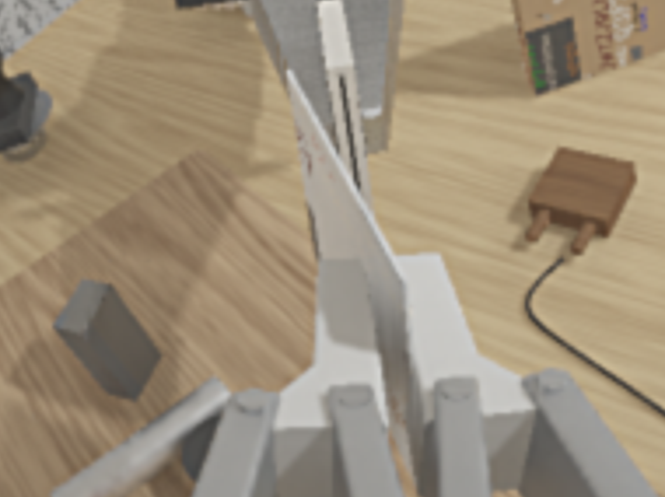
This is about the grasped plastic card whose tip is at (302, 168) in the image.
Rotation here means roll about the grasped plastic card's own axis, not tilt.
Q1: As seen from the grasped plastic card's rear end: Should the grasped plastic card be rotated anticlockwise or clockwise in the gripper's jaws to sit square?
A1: clockwise

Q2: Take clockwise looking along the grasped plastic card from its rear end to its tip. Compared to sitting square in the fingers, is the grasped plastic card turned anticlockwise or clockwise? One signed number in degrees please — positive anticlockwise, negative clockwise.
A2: +6

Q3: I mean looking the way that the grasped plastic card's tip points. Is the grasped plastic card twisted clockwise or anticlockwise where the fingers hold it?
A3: anticlockwise
